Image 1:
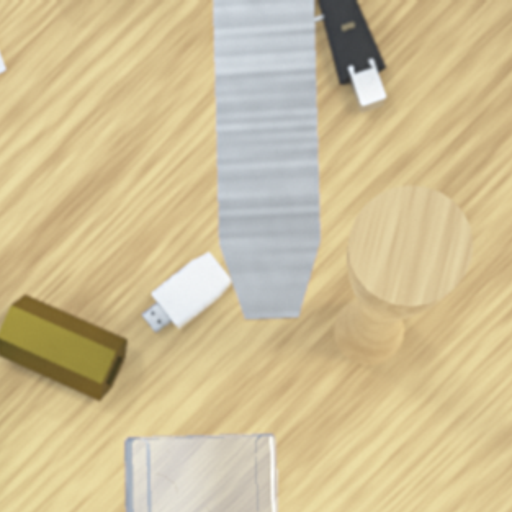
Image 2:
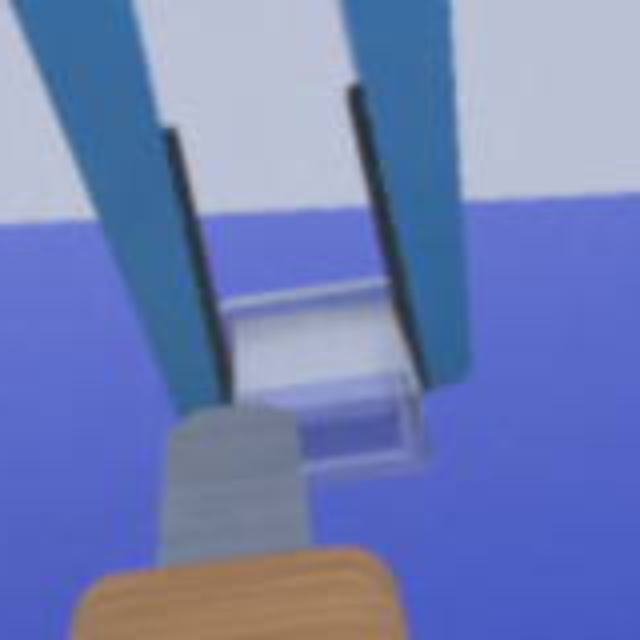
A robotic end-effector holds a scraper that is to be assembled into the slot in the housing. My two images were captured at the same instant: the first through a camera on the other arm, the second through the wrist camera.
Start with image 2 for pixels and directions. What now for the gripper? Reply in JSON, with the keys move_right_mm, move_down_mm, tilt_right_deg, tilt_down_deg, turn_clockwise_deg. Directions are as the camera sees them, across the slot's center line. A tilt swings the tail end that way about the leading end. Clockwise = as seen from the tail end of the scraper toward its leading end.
{"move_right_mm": 9.2, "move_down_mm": 5.9, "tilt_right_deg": 0, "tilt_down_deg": 1, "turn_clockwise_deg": -1}
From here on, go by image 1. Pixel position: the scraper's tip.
(271, 318)
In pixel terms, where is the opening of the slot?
(201, 436)
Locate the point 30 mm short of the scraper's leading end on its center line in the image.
(264, 38)
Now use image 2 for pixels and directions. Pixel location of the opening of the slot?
(333, 442)
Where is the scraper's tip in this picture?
(231, 411)
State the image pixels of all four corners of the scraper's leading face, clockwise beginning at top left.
(197, 409), (263, 401), (265, 412), (199, 421)
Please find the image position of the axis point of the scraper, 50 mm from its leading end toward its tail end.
(236, 591)
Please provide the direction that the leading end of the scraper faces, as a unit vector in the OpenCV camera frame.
[0.03, -0.20, 0.98]
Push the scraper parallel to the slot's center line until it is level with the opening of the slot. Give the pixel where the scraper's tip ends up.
(229, 376)
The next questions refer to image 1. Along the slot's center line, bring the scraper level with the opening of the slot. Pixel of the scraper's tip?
(275, 431)
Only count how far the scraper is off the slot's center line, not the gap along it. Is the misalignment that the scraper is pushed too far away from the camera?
No
